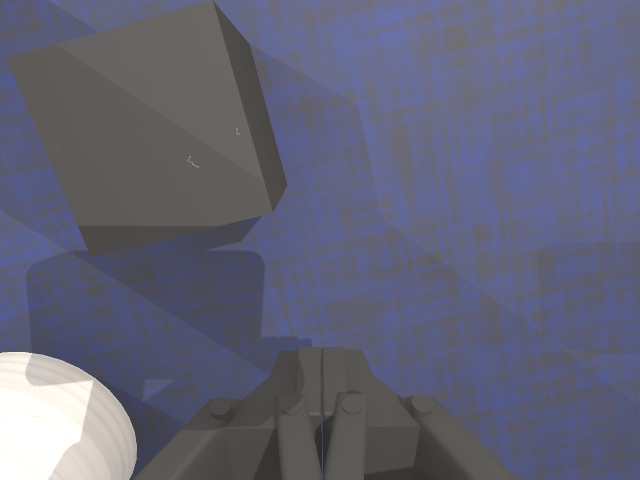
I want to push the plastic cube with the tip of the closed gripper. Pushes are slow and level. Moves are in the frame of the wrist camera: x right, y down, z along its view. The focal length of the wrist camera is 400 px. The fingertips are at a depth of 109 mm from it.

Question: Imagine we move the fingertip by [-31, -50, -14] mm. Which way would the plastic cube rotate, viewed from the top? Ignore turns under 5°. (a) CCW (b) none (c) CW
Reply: b

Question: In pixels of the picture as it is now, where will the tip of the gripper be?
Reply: [191, 189]

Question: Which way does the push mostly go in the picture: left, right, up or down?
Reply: up
